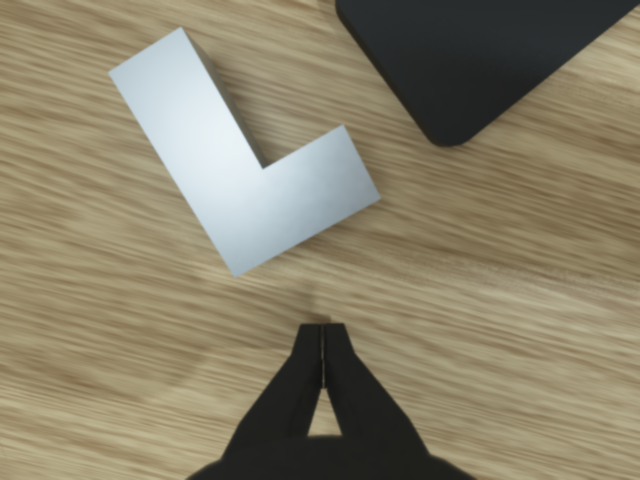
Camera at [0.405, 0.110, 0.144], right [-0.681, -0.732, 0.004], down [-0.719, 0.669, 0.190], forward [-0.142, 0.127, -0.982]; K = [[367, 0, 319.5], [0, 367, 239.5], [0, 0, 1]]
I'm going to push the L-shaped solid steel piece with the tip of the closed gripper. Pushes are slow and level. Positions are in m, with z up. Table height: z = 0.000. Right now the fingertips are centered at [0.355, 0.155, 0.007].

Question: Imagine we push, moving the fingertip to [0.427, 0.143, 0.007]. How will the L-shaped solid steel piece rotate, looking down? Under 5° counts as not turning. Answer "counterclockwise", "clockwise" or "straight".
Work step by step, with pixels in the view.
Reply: The push goes from [322, 341] to [214, 186].
In the view, it goes mostly up.
The center of mass is at [249, 167].
The push's line passes left of the center of mass.
Pushing up, left of the center of mass, turns it clockwise.
Answer: clockwise
